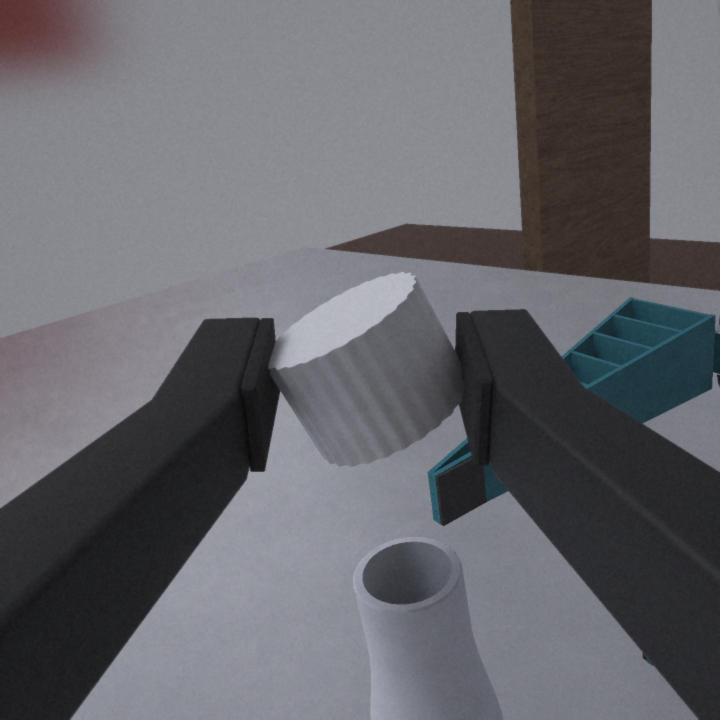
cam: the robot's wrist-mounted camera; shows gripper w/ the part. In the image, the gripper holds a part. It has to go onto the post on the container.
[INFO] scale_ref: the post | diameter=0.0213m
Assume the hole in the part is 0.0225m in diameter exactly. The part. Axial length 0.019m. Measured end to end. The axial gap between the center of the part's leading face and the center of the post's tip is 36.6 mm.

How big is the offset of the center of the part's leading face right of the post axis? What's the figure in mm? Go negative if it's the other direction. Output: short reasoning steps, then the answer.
Leading end at (393, 412), post at (406, 571)
Gap along the axis ≈ 36.6 mm
Pushed straight on, it lands at (424, 580)
Its miss has a component of 15.3 px right
Scale that way ≈ 5.26 px/mm
Offset = 15.3 / 5.26 = 2.9 mm
Answer: +2.9
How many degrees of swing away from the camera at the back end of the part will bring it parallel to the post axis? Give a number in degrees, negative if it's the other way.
-4
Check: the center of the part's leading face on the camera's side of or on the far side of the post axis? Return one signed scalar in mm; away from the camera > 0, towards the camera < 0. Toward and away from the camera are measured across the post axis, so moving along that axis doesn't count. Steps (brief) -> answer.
Leading end at (393, 412), post at (406, 571)
Gap along the axis ≈ 36.6 mm
Pushed straight on, it lands at (424, 580)
Its miss has a component of 12.4 px towards the camera
Scale that way ≈ 3.62 px/mm
Offset = 12.4 / 3.62 = 3.4 mm
Answer: -3.4
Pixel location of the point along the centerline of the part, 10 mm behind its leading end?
(364, 364)
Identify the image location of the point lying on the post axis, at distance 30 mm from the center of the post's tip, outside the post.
(381, 438)
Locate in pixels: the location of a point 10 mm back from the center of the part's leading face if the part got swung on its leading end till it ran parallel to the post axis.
(383, 359)
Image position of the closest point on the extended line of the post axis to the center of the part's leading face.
(374, 406)
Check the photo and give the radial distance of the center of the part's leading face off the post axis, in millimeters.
4.5
